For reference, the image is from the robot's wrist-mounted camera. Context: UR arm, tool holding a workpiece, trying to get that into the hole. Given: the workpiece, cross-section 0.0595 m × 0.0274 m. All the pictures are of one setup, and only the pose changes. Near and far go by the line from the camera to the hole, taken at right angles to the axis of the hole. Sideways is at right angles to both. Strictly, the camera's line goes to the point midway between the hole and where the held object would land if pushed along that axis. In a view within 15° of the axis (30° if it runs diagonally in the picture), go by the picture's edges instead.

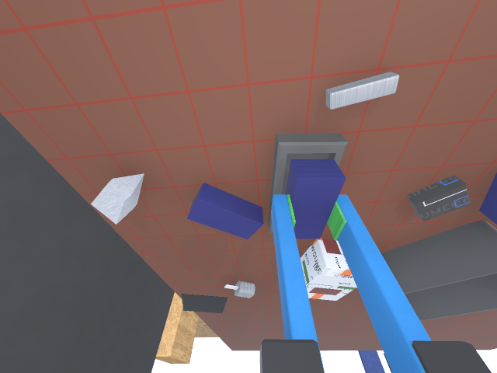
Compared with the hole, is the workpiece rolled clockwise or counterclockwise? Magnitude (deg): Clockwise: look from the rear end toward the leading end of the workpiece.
0°
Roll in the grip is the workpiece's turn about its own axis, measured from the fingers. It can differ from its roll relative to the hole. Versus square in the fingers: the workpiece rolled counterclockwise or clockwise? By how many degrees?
0°
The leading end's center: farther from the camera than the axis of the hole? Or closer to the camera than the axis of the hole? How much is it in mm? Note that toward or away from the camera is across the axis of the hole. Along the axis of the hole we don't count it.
0.0 mm
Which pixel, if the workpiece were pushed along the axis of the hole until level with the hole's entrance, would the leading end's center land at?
(302, 189)

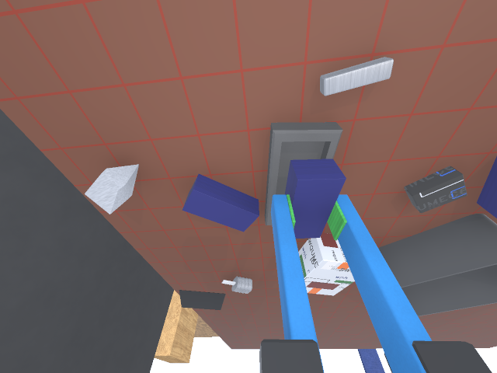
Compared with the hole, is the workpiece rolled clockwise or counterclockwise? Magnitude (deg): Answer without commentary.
0°
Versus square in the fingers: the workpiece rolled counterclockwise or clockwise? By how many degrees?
0°
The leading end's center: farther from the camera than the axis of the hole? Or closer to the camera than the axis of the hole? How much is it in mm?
6.8 mm farther
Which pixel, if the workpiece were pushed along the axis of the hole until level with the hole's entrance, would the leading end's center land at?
(300, 186)

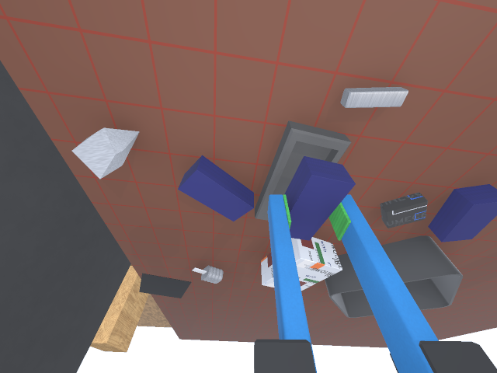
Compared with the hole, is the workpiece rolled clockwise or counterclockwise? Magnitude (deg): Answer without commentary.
0°
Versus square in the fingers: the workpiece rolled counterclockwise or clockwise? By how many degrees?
14° clockwise
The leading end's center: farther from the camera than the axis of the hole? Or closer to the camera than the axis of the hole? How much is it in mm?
1.2 mm farther
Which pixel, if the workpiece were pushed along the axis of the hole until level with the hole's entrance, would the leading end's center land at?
(300, 181)
